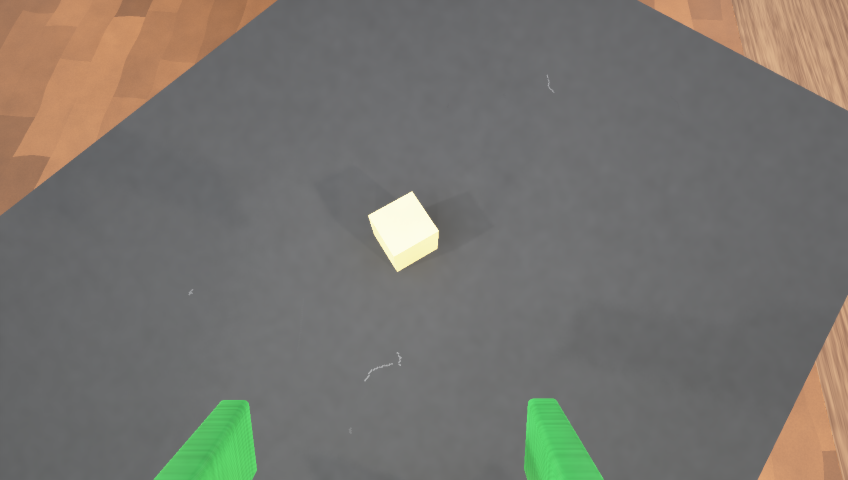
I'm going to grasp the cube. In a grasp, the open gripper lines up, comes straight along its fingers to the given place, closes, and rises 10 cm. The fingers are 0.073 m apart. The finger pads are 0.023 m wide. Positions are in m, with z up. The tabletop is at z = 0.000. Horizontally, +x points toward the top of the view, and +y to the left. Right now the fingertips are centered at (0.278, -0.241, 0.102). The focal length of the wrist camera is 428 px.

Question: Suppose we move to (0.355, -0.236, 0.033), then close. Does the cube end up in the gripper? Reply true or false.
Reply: false

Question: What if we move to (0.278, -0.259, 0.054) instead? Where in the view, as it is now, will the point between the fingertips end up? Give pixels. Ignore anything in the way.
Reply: (449, 427)

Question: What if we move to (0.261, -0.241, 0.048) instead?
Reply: (399, 476)
